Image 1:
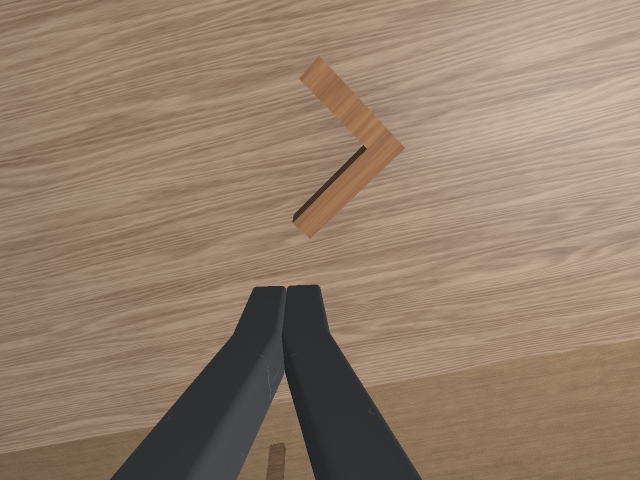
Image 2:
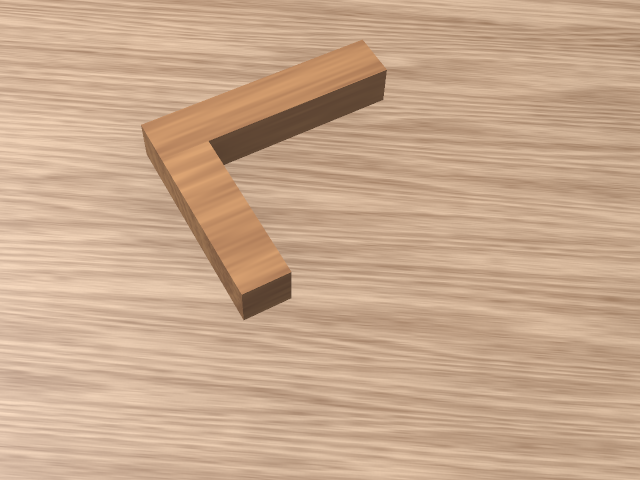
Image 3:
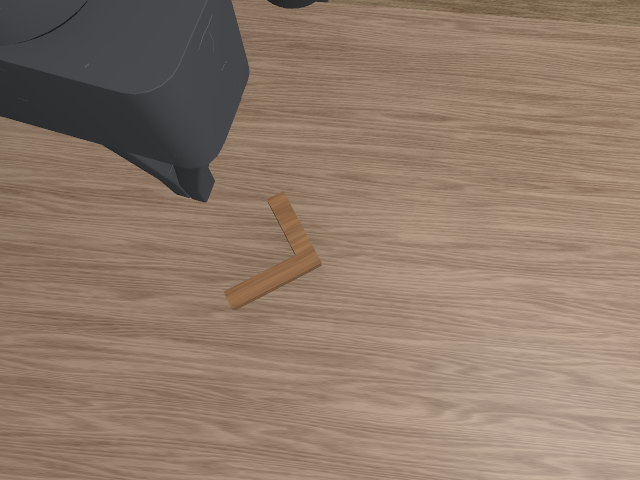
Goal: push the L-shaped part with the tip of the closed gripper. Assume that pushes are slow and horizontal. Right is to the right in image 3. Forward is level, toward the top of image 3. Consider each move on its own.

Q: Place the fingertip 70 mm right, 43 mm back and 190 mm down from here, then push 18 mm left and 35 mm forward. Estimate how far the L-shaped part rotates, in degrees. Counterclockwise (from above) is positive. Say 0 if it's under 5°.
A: 20

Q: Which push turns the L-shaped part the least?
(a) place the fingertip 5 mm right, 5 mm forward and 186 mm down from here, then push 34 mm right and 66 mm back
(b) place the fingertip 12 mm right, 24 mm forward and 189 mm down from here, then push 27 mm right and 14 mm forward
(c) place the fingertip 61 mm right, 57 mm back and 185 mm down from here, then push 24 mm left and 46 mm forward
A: (c)

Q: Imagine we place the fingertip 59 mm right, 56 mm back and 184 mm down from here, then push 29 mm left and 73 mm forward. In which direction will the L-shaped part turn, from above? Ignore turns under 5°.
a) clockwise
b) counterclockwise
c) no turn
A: b

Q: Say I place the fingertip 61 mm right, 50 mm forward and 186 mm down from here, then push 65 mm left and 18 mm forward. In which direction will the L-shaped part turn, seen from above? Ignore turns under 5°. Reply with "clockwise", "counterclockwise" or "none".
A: counterclockwise

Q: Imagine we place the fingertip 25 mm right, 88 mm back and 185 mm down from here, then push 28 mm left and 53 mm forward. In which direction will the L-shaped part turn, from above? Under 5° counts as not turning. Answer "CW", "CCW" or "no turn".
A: CW

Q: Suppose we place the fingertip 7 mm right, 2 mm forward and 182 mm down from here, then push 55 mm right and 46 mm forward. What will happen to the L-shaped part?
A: It slides, and turns clockwise by about 25° (seen from above).
